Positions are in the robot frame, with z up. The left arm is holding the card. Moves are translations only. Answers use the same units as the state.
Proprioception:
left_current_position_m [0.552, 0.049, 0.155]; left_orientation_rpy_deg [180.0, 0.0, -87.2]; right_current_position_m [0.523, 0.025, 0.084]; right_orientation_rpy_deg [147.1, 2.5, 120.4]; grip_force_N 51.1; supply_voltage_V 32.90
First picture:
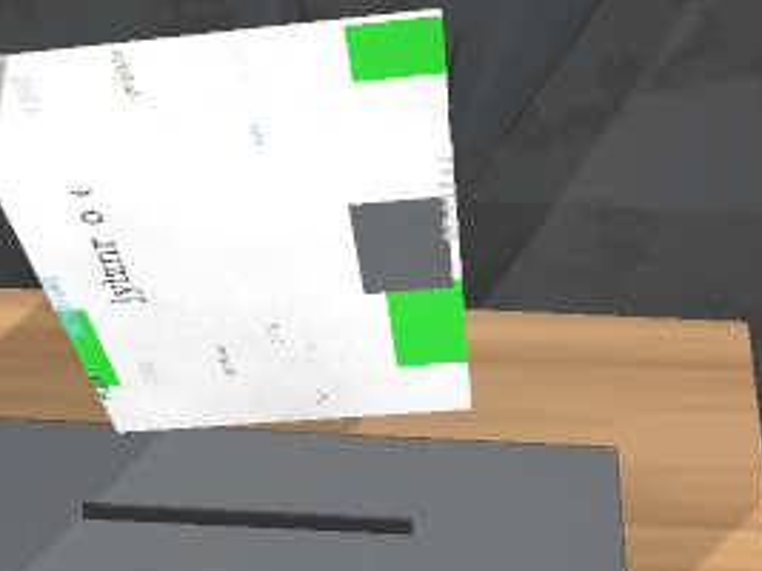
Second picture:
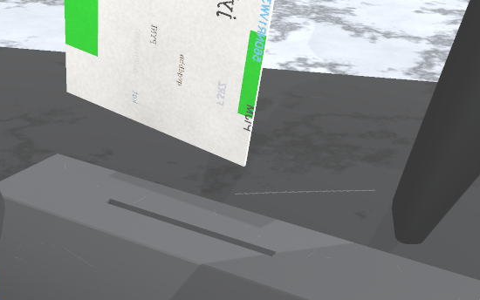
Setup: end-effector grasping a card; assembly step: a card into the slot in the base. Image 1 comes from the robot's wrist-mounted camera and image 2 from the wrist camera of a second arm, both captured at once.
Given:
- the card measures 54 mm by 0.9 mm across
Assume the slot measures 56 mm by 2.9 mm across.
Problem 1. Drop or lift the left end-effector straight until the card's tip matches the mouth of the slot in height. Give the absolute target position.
[0.552, 0.049, 0.124]
